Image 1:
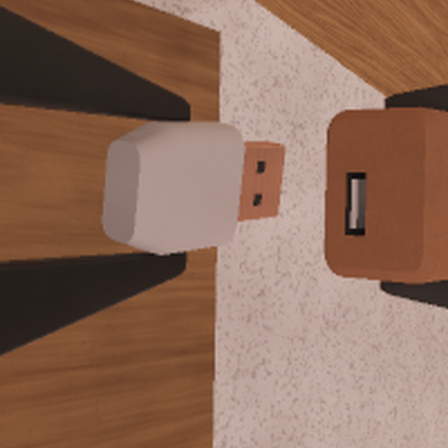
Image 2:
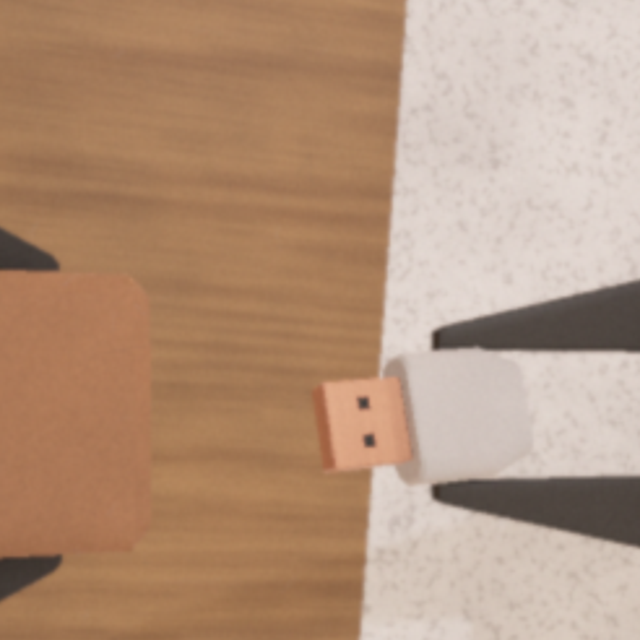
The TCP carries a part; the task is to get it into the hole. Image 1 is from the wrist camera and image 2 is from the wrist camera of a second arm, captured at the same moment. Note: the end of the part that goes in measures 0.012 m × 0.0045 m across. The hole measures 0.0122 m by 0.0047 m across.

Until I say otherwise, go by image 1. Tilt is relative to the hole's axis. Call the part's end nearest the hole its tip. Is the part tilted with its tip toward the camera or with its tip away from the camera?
It's tilted 2° with its tip toward the camera.
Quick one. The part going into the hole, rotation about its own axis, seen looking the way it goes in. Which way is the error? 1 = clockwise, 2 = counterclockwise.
1
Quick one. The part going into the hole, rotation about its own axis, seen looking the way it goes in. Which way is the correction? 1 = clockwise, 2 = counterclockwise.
2
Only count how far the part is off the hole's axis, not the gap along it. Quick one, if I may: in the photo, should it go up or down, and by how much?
Down, 4 mm
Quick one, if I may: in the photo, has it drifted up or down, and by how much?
Up, 4 mm
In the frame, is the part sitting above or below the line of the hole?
Above
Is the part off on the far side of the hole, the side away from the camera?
No
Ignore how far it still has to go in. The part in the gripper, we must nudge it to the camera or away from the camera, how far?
Away from the camera, 2 mm.
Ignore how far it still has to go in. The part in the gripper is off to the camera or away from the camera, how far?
To the camera, 2 mm.
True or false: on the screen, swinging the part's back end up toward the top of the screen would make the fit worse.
False
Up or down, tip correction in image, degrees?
Down 5°
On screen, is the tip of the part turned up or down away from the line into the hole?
up
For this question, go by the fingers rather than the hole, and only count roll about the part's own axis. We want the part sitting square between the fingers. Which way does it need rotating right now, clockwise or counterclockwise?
It needs rotating counterclockwise, by 11°.
